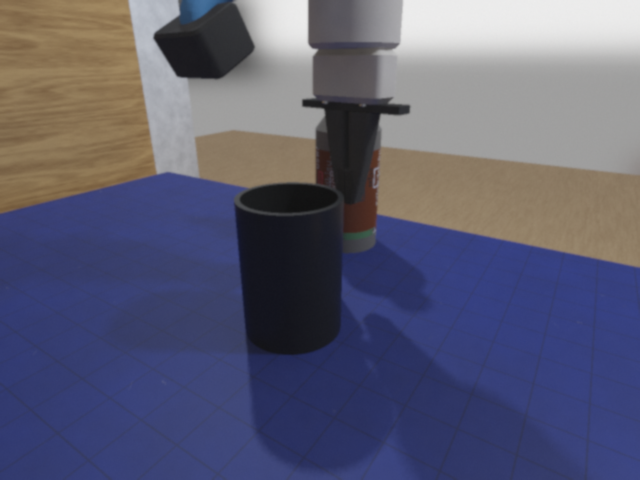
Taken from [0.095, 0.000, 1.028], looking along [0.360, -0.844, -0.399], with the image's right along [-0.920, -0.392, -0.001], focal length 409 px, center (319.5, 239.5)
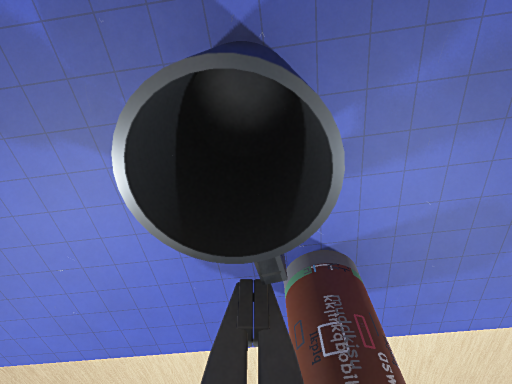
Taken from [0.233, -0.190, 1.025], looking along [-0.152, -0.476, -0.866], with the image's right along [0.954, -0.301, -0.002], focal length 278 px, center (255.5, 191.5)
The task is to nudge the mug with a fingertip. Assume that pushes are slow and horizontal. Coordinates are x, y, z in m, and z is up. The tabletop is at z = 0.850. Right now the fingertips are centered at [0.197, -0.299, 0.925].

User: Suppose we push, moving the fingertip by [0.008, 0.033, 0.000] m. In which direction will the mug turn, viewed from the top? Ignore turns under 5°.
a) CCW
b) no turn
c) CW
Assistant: b

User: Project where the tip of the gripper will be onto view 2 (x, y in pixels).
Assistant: [247, 236]

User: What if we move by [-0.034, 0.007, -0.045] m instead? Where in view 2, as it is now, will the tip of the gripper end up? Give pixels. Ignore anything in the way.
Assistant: [202, 238]

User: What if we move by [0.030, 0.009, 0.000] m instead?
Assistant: [306, 262]
